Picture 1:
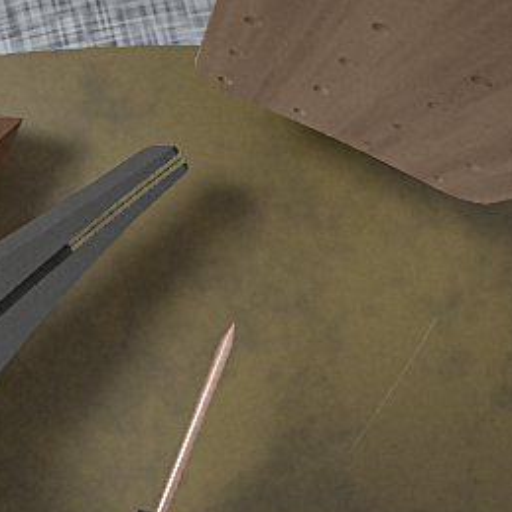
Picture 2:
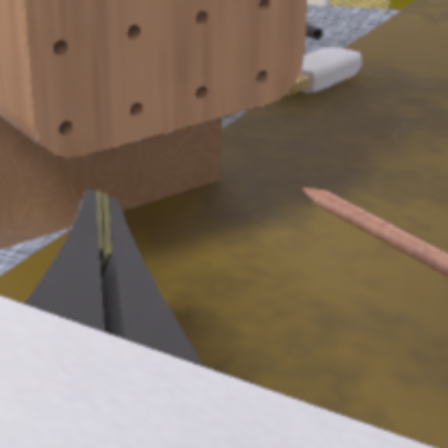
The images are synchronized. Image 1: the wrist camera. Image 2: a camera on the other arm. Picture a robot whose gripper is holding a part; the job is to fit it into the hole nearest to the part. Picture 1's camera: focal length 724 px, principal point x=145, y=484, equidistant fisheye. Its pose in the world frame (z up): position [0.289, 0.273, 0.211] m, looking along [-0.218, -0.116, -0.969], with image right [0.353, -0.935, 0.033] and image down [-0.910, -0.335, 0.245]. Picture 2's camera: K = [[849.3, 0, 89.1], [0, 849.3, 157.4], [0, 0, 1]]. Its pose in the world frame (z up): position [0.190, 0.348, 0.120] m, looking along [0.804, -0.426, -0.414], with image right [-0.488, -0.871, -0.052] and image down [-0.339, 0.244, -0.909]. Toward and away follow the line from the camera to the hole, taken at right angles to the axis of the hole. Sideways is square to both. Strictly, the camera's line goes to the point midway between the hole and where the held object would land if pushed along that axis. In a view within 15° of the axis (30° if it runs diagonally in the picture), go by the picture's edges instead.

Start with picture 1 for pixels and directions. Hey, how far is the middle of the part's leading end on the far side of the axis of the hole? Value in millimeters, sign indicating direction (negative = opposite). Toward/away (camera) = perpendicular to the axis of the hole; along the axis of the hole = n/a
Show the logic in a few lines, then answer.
Picture 1: tip at x=234, y=323, hole at x=300, y=111
Picture 2: tip at x=303, y=188, hole at x=136, y=109
Let g be the gap along the axis, d the offset away from picture 1's camera, and s the offset to the right in picture 1
s ≈ 3.4 mm
In picture 1 it looks 49.6 mm out along the axis: 0.94 g + 0.33 d = 49.6
In picture 2 it looks -2.1 mm across the axis (down is positive): 0.71 d - 0.71 s = -2.1
Solving: g = 52.6 mm, d = 0.4 mm
Final answer: 0.4

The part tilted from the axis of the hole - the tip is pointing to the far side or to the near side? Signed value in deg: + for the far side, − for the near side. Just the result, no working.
0
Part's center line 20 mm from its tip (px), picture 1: x=202, y=405
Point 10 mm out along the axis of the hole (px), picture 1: x=285, y=149
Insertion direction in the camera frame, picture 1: [0.35, -0.91, -0.22]
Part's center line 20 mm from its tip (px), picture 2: x=387, y=233
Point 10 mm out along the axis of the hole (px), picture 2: x=160, y=123
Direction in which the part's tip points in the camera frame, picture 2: [-0.49, -0.34, 0.80]
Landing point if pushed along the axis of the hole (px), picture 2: x=148, y=106
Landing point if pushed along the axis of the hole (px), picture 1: x=313, y=117

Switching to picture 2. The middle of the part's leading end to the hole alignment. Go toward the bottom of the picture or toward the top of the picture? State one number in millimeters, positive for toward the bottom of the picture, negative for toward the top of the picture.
2.1

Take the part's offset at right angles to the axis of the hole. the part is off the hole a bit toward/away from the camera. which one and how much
away, 2.7 mm
